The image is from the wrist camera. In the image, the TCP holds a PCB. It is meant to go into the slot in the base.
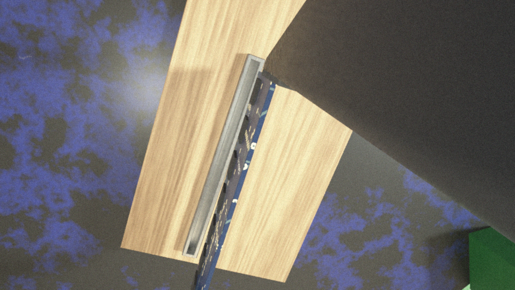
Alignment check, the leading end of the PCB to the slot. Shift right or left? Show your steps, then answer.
Leading end at [224, 184], slot at [220, 166]
Gap along the axis ≈ 14.6 mm
Pushed straight in, it lands at [224, 171]
Its miss has a component of 4.3 px right
Scale that way ≈ 2.14 px/mm
Offset = 4.3 / 2.14 = 2.0 mm
Answer: left
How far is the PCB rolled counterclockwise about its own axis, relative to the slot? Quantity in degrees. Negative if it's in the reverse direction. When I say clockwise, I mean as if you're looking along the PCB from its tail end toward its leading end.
2
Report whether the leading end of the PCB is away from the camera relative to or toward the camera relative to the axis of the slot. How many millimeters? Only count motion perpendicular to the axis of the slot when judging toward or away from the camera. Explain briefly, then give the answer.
Leading end at [224, 184], slot at [220, 166]
Gap along the axis ≈ 14.6 mm
Pushed straight in, it lands at [224, 171]
Its miss has a component of 5.4 px away from the camera
Scale that way ≈ 1.98 px/mm
Offset = 5.4 / 1.98 = 2.7 mm
Answer: away, 2.7 mm
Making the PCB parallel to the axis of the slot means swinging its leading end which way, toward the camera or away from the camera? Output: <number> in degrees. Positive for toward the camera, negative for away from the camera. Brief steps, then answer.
If it were straight, the PCB would be seen about 25° from end-on
It's seen about 25° from end-on
Its tail end leans 25 - 25 = 0°
Answer: 0
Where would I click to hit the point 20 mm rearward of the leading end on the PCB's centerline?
[223, 207]
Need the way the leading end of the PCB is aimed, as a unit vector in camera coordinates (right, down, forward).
[-0.09, -0.30, 0.95]
